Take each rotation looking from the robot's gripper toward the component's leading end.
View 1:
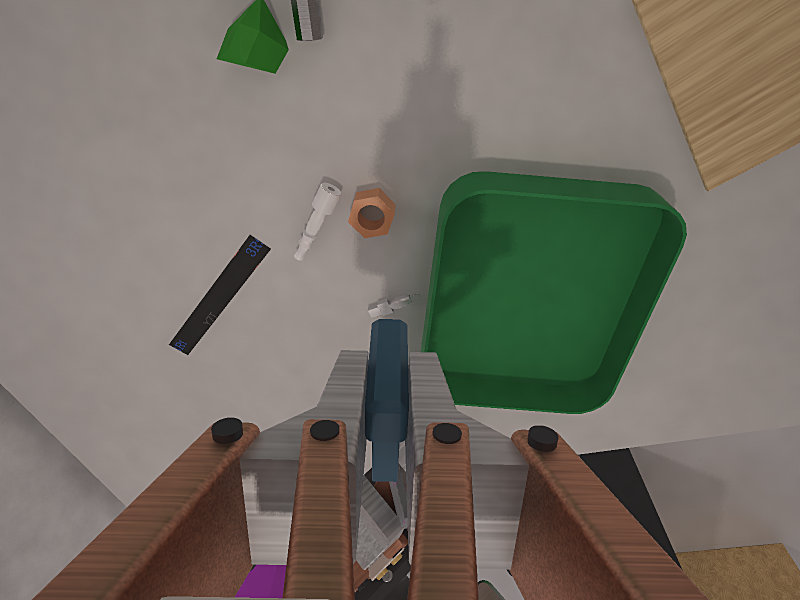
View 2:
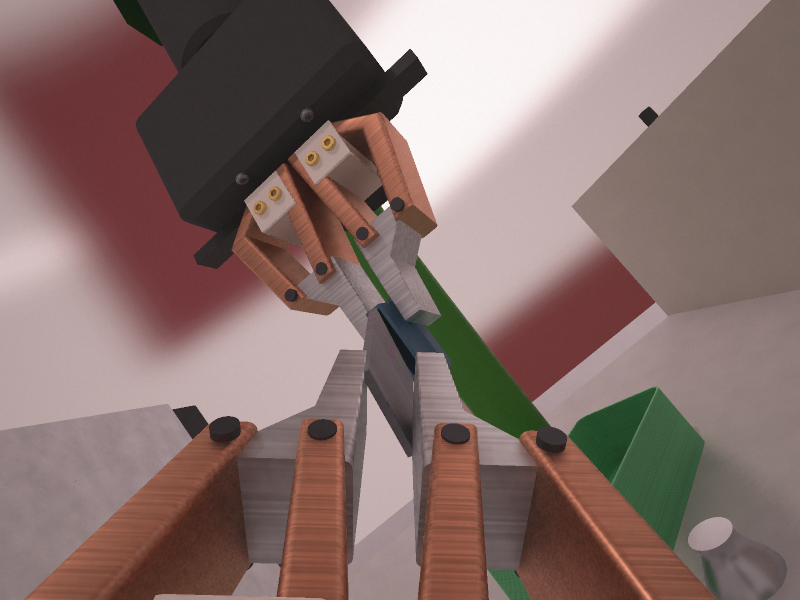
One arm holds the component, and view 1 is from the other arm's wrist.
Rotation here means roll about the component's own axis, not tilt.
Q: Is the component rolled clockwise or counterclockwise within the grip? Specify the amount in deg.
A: 27 deg counterclockwise
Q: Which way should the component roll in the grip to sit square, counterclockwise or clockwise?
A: Clockwise
